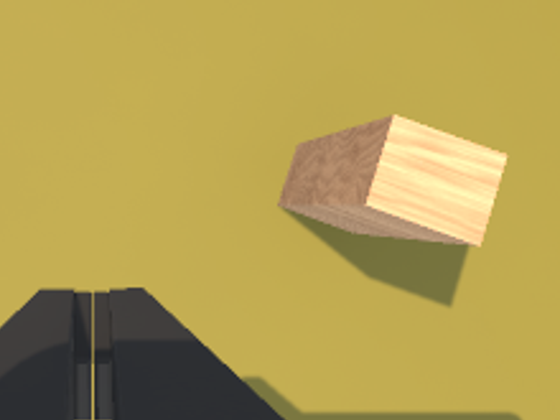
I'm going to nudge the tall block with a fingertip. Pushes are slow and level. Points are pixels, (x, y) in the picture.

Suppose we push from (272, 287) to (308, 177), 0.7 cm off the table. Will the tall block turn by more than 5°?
Yes.
